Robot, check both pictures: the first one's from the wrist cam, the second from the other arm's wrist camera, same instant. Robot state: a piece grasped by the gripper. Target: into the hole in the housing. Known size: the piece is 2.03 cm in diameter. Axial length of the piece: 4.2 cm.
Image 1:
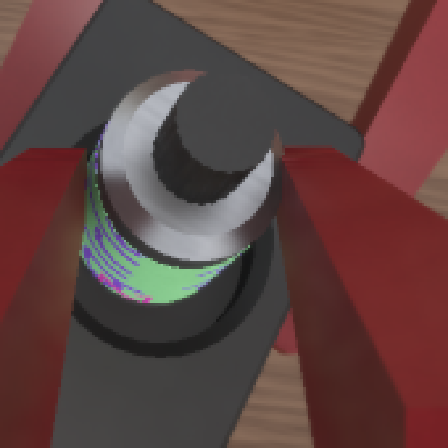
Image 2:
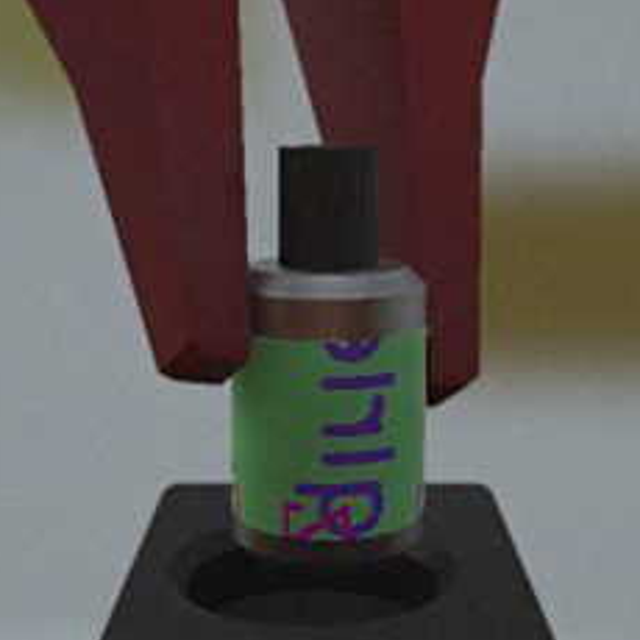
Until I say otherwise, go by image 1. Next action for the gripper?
It's lined up and straight, so guide it straight in.

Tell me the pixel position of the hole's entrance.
x=159, y=227

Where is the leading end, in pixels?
x=146, y=224

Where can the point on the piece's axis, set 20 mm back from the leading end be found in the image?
x=178, y=182

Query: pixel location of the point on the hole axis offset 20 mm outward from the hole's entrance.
x=192, y=186

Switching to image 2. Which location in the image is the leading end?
x=328, y=546

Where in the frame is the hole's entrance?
x=312, y=564

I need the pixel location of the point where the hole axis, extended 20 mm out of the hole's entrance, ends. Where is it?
x=311, y=380

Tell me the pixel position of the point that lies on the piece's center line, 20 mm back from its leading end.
x=328, y=362

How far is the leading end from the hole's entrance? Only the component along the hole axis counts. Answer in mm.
2 mm

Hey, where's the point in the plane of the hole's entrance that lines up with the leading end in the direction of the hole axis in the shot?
x=328, y=561

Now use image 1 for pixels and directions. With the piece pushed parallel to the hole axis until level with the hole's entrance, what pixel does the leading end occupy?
x=144, y=227

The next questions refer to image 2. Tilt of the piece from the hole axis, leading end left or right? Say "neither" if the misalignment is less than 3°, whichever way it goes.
neither
